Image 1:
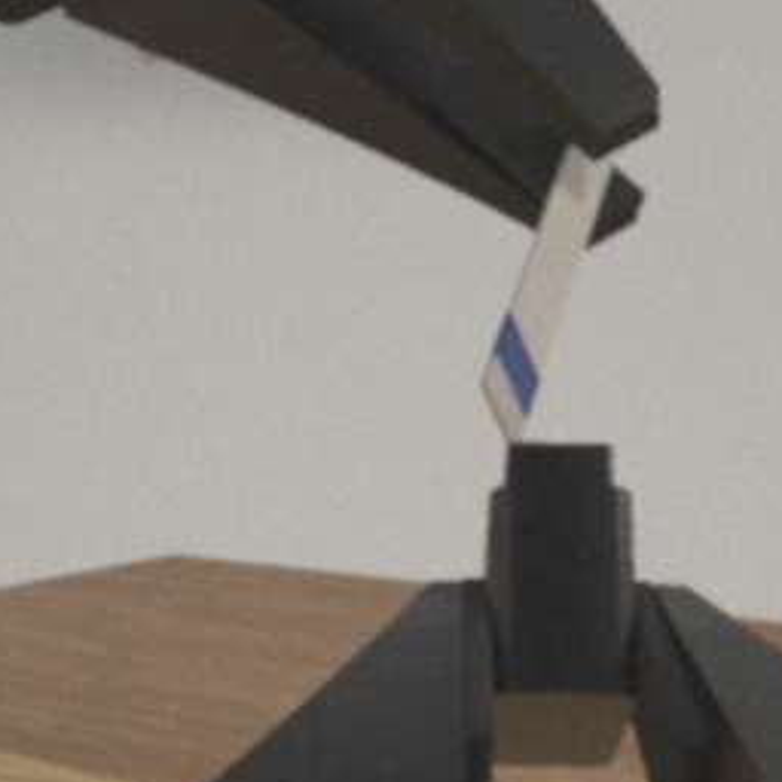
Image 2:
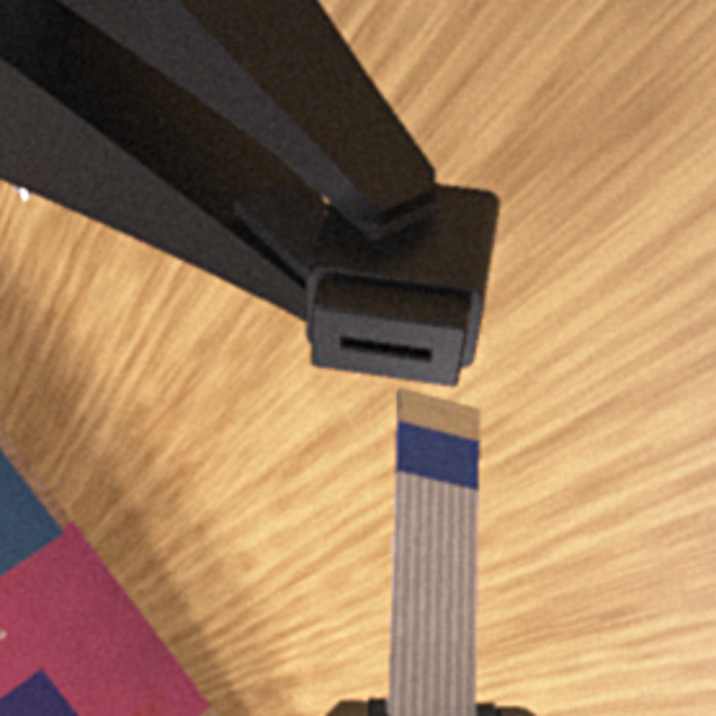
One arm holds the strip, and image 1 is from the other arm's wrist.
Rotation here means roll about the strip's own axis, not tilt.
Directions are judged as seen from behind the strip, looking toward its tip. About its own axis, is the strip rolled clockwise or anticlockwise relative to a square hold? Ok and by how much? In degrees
23° clockwise
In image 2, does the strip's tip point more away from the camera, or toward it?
Away
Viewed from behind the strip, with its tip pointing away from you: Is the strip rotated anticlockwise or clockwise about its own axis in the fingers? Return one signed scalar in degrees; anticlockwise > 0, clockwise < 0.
-23
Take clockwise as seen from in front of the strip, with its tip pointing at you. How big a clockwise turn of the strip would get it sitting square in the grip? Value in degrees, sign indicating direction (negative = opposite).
23
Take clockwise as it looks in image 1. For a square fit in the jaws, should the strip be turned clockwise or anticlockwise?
Clockwise
